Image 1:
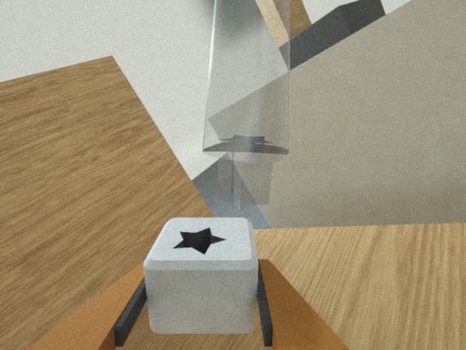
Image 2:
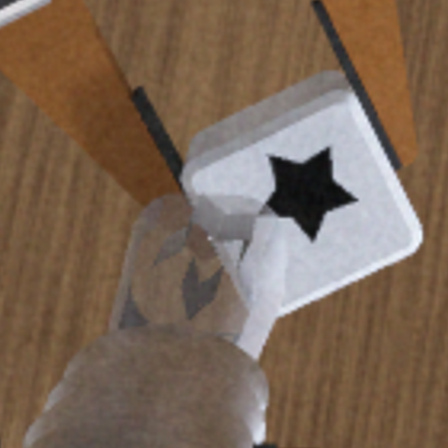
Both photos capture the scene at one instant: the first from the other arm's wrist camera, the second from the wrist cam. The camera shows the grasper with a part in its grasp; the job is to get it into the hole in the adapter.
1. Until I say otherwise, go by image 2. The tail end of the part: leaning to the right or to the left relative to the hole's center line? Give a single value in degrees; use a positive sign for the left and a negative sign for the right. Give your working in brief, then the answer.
Tip at (216, 238)
50 mm back along its center line: (176, 356)
If it were straight, that would be at (201, 381)
The difference has a component of 24.5 px to the left
At about 9.36 px/mm, that's 24.5 / 9.36 = 2.6 mm
Its tail end leans asin(2.6 / 50) = 3° that way, so its tip points to the right
Answer: 3

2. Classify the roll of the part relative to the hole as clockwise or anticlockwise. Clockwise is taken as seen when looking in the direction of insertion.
Clockwise

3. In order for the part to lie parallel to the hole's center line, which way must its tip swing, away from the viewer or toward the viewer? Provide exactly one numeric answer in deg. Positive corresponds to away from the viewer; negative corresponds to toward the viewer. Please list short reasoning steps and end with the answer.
Tip at (216, 238)
50 mm back along its center line: (176, 356)
If it were straight, that would be at (201, 381)
The difference has a component of 25.1 px toward the viewer
At about 8.87 px/mm, that's 25.1 / 8.87 = 2.8 mm
Its tail end leans asin(2.8 / 50) = 3° that way, so its tip points away from the viewer
Answer: -3

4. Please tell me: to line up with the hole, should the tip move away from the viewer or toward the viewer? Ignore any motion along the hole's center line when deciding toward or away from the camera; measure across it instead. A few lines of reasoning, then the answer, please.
Image 2: tip at (216, 238), hole at (305, 191)
Image 1: tip at (244, 199), hole at (198, 239)
Let g be the gap along the axis, d the offset away from image 2's camera, and s the offset to the right in image 2
s ≈ -14.2 mm
In image 2 it looks 4.6 mm out along the axis: 0.27 g + 0.95 d + 0.14 s = 4.6
In image 1 it looks 10.3 mm out along the axis: 0.87 g + 0.41 d + 0.27 s = 10.3
Solving: g = 15.0 mm, d = 2.7 mm
Answer: Toward
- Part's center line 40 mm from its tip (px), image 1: (250, 43)
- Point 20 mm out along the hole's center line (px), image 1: (196, 178)
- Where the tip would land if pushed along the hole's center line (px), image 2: (219, 210)
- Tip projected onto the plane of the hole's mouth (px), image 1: (243, 245)

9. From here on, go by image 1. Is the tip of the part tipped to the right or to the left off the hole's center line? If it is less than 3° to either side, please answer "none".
none

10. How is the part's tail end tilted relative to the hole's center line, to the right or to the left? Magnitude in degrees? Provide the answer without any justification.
Right, 1°
